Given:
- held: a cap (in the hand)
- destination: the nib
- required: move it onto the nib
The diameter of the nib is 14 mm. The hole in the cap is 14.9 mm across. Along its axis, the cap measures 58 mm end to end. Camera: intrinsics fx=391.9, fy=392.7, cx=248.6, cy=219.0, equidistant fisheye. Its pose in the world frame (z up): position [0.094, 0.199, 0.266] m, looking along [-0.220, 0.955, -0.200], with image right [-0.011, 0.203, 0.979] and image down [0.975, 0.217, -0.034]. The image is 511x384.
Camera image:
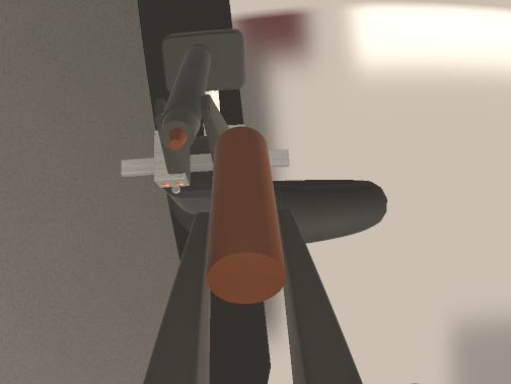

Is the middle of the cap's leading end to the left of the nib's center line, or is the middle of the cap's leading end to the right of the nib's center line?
Right
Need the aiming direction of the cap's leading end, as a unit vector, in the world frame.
[-0.80, 0.57, -0.17]
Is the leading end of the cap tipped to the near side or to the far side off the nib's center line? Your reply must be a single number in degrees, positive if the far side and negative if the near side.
0
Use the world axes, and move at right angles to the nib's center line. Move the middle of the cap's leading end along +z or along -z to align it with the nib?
-z
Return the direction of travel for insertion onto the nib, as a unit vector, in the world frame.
[-0.80, 0.57, -0.17]
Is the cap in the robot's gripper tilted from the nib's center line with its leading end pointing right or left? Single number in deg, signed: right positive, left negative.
0
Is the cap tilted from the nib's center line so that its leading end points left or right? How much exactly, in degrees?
0 degrees
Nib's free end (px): [175, 144]
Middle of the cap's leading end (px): [241, 149]
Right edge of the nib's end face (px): [181, 145]
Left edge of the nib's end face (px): [169, 144]
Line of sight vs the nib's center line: 31 degrees
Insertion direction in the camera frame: [-0.04, -0.65, 0.76]
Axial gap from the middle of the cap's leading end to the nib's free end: 2.7 mm
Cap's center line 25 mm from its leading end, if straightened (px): [242, 193]
